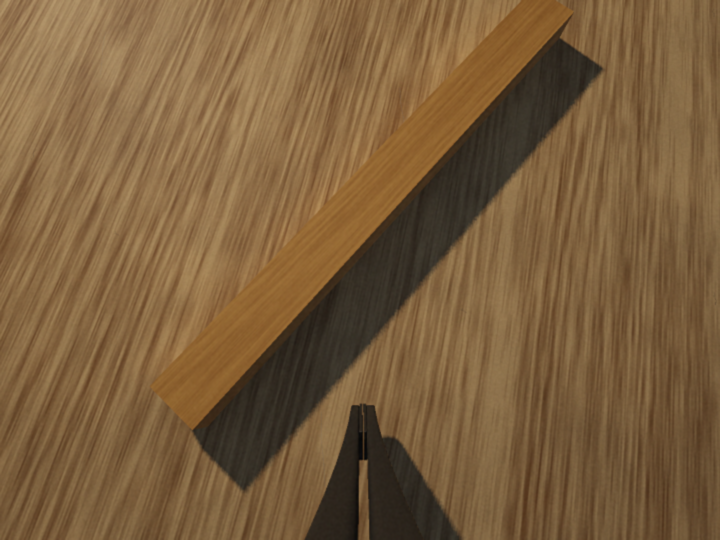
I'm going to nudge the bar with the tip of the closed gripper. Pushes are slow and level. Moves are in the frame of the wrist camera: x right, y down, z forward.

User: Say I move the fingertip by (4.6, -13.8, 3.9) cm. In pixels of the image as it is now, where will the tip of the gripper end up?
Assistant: (457, 99)

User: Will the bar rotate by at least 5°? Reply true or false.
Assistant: true

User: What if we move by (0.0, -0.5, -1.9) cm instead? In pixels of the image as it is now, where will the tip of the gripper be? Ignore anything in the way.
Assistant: (363, 419)

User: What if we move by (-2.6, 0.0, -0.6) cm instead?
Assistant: (294, 422)

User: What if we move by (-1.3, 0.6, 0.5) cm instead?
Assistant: (330, 426)
